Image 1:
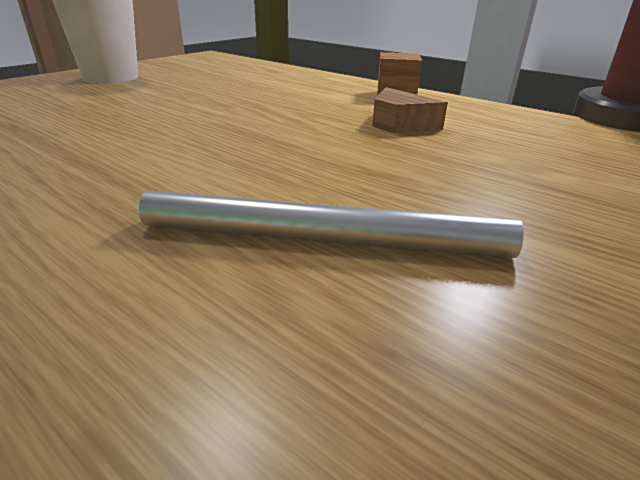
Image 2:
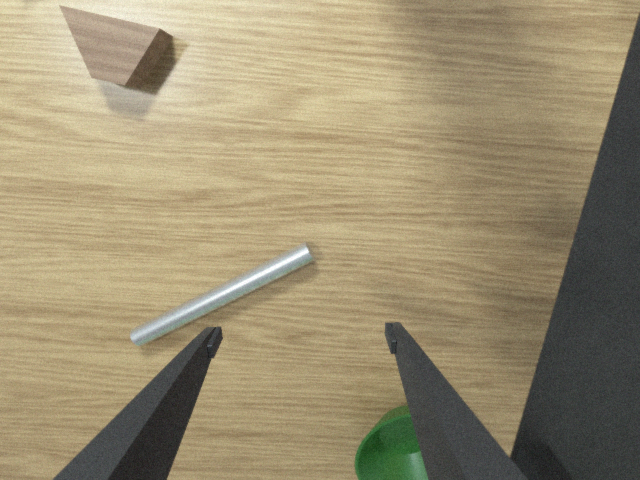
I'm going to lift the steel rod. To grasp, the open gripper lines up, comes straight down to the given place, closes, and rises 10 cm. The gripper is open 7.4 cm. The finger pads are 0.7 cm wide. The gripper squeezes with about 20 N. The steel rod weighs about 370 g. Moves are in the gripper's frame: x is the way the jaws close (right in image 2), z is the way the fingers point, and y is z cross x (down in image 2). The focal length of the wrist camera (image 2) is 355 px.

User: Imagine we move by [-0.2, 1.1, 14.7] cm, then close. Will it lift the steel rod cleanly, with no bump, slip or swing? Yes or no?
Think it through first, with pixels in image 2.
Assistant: Open fingertips: [265, 249] and [351, 246]
Their height above the table: 1.0 cm
Way in: clear.
The fingers overlap it by 0.8 cm from their tips.
They only catch its edge, so the first finger pushes it aside.
Answer: No

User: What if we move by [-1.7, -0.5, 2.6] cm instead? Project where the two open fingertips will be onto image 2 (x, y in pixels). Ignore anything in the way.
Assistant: [201, 297] and [343, 294]

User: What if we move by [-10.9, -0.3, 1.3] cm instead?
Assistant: [8, 318] and [158, 314]

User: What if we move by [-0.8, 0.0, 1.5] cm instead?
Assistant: [215, 316] and [364, 312]

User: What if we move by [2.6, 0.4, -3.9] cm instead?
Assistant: [269, 400] and [478, 395]

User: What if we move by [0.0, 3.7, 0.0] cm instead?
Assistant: [230, 398] and [382, 394]

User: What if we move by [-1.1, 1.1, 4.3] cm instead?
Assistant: [224, 308] and [352, 305]

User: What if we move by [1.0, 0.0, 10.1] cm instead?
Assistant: [272, 255] and [374, 252]

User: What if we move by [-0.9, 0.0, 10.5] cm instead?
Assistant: [247, 253] and [347, 251]
